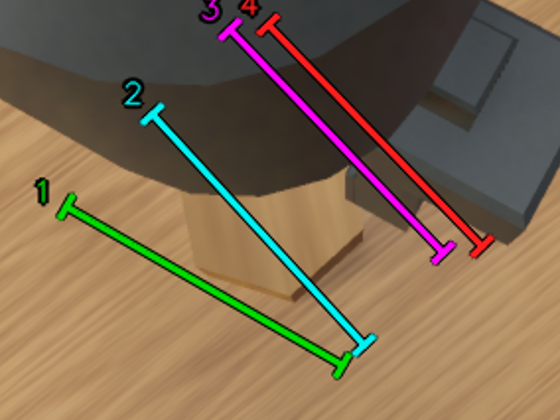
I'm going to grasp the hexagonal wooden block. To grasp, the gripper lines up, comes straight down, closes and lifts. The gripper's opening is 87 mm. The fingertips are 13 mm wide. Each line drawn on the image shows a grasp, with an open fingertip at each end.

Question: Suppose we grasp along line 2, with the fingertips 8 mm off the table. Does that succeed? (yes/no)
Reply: yes
